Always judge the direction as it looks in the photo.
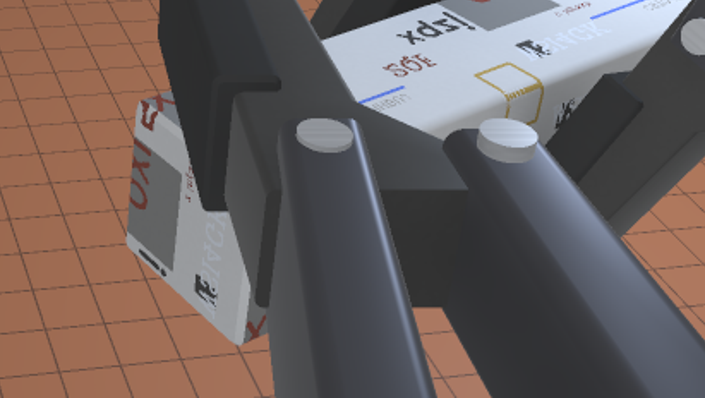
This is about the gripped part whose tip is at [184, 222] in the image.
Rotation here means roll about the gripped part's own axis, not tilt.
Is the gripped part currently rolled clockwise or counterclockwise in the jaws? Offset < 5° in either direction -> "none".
Counterclockwise
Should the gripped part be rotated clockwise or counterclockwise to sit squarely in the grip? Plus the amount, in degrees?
Clockwise, 16.6°
